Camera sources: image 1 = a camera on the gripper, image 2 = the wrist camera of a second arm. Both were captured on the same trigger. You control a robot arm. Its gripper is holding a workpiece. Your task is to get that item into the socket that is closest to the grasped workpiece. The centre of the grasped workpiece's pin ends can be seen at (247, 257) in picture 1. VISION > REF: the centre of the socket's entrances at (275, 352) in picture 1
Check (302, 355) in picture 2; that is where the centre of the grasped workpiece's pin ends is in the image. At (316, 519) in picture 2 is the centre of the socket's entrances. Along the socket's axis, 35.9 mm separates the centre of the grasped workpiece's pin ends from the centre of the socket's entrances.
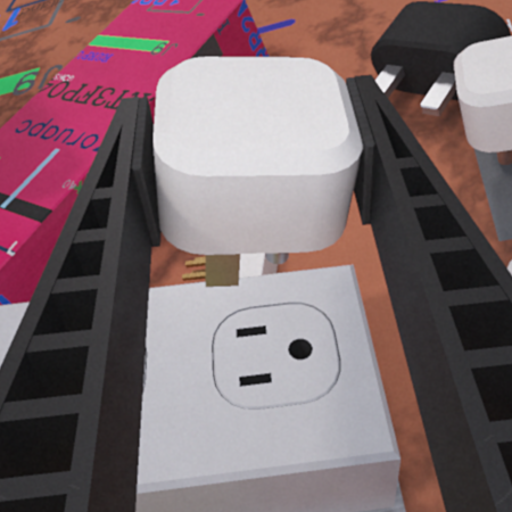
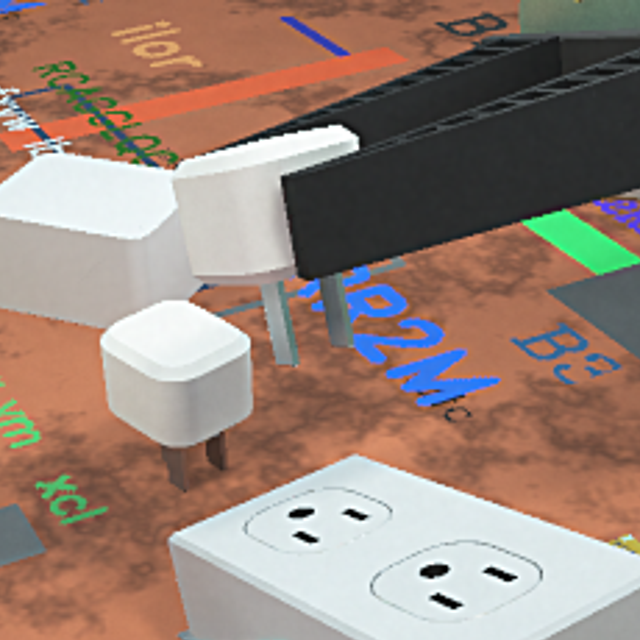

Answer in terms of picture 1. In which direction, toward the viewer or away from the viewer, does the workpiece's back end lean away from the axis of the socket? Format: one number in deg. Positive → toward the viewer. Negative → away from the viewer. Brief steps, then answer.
Tip at (247, 257)
30 mm back along its center line: (254, 144)
If it were straight, that would be at (232, 140)
The difference has a component of 5.0 px toward the viewer
At about 3.82 px/mm, that's 5.0 / 3.82 = 1.3 mm
Its back end leans asin(1.3 / 30) = 2° that way, so its tip points away from the viewer
So: 2

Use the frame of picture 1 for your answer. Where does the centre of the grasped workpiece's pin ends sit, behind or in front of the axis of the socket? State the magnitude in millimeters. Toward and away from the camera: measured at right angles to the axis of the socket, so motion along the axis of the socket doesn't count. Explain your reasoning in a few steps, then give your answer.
Picture 1: tip at (247, 257), socket at (275, 352)
Picture 2: tip at (302, 355), socket at (316, 519)
Let g be the gap along the axis, d the offset away from picture 1's camera, and s the offset to the right in picture 1
s ≈ -3.8 mm
In picture 1 it looks 18.3 mm out along the axis: 0.54 g + 0.84 d + 0.02 s = 18.3
In picture 2 it looks 31.8 mm out along the axis: 0.91 g - 0.21 d + 0.35 s = 31.8
Solving: g = 36.1 mm, d = -1.3 mm
So: 1.3 mm in front
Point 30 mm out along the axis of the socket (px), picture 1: (267, 269)
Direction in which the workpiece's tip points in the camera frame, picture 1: [-0.07, 0.75, 0.66]
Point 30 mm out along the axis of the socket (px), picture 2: (291, 382)
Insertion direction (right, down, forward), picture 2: [0.19, 0.85, 0.48]
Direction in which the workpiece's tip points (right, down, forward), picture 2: [0.22, 0.90, 0.37]
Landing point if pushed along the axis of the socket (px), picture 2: (332, 522)
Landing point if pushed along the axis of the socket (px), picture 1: (259, 358)
